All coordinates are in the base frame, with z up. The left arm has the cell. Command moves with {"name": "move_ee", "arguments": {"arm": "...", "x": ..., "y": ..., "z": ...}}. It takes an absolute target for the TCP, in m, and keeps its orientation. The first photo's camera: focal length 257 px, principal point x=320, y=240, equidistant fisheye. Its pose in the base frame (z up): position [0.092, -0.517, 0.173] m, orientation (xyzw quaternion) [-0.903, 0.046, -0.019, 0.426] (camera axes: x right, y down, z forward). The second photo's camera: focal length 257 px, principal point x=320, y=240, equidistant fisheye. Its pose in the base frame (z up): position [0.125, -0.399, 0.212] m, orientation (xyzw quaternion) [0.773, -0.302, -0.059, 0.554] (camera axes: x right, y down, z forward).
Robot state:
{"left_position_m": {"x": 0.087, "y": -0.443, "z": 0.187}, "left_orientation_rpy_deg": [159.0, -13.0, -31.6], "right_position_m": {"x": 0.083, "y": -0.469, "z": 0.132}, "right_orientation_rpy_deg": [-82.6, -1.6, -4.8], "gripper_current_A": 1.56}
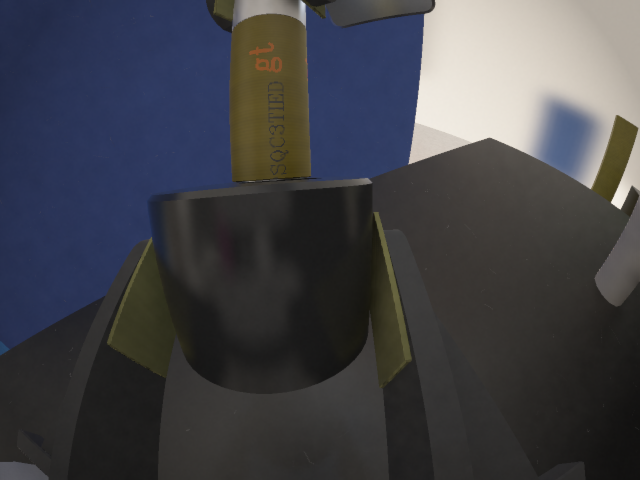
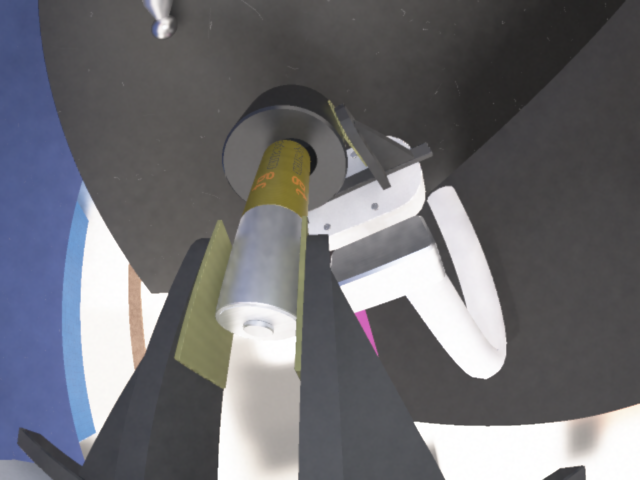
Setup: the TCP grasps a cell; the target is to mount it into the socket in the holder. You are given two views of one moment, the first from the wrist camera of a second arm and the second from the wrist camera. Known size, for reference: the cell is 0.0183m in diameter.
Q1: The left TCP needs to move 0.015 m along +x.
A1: {"name": "move_ee", "arguments": {"arm": "left", "x": 0.102, "y": -0.443, "z": 0.187}}
